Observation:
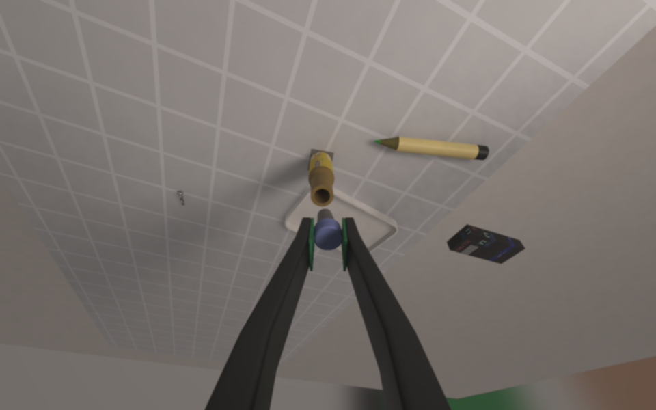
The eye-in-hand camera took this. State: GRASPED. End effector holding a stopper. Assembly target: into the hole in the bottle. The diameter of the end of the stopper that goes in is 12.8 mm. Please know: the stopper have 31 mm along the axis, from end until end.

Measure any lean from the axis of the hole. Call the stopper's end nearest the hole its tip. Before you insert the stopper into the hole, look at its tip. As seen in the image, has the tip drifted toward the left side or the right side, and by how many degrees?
The left side, 3 degrees

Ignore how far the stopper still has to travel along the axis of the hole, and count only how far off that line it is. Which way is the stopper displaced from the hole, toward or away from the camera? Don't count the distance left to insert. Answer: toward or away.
away

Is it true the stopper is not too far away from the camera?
No

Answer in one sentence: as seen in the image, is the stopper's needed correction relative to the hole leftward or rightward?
Its needed correction is leftward.
